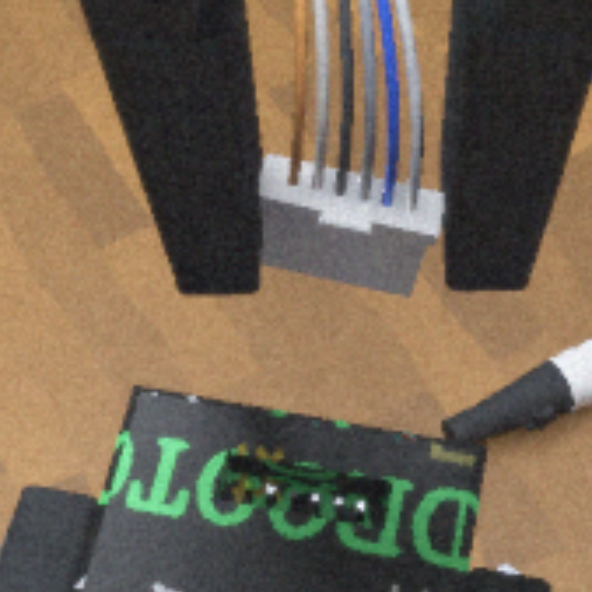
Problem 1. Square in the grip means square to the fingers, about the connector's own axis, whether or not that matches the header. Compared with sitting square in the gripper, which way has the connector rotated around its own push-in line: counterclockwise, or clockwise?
It has rotated clockwise, by 11 degrees.
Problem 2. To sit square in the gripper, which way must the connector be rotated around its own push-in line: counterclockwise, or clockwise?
It must be rotated counterclockwise, by 11 degrees.
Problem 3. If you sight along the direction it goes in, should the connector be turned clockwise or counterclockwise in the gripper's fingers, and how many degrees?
Counterclockwise, 11 degrees
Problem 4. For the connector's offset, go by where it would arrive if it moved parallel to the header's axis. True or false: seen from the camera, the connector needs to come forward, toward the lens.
True
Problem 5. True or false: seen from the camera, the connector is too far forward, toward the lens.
False
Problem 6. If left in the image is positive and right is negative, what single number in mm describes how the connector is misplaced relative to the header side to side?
-5 mm
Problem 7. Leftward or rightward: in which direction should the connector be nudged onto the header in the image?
Leftward
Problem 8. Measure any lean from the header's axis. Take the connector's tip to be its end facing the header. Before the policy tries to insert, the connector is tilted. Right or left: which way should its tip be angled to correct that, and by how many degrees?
Right, 7 degrees
